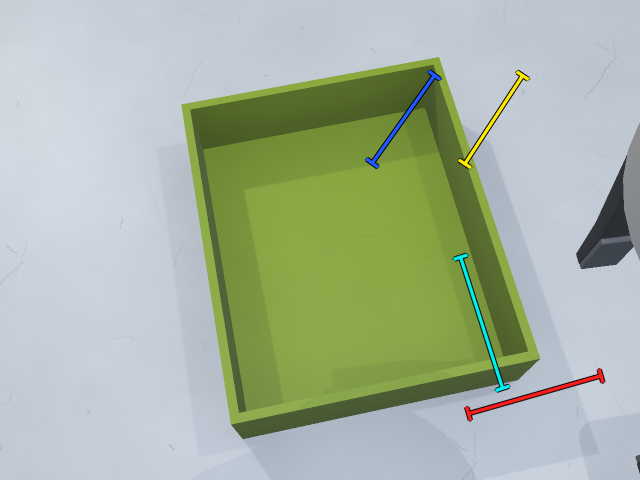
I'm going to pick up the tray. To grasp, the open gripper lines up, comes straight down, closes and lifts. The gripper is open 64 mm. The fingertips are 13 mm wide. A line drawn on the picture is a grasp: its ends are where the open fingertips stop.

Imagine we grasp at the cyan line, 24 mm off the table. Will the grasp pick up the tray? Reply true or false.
true
